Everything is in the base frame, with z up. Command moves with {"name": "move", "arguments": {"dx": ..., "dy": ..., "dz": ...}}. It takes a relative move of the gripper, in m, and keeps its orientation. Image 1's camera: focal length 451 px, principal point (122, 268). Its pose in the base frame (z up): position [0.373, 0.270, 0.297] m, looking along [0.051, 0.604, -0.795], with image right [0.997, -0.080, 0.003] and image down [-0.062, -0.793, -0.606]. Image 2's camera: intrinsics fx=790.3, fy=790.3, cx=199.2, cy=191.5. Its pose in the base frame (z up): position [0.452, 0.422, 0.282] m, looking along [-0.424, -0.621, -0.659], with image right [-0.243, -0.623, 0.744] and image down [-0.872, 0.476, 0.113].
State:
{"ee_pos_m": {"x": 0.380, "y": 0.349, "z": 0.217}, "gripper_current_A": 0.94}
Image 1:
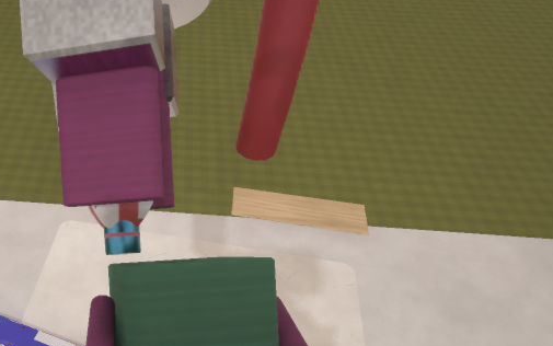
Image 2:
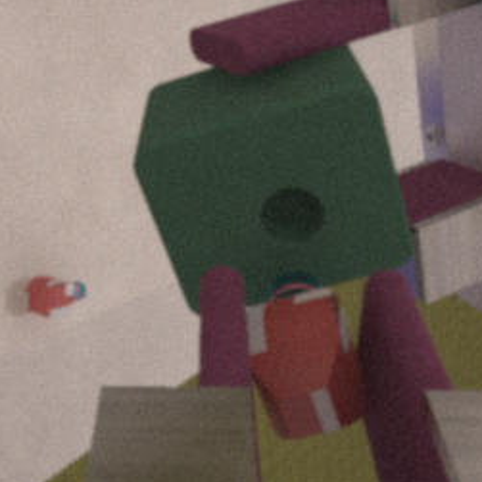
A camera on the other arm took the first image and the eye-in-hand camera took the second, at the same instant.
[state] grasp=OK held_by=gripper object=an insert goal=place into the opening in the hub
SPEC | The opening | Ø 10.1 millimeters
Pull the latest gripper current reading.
0.94 A
